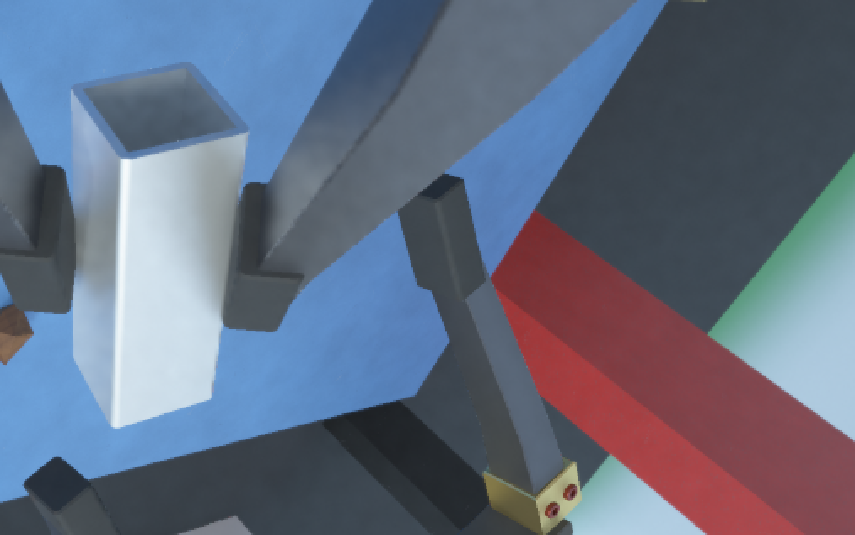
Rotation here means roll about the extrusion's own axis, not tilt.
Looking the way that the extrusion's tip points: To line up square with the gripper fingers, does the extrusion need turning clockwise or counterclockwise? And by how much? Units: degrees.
29° clockwise

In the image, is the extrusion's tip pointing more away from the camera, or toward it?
away

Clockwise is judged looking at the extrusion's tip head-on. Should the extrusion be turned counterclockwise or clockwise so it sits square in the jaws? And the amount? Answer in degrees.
29° counterclockwise

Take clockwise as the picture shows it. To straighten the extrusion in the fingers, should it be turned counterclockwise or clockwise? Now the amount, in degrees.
29° clockwise
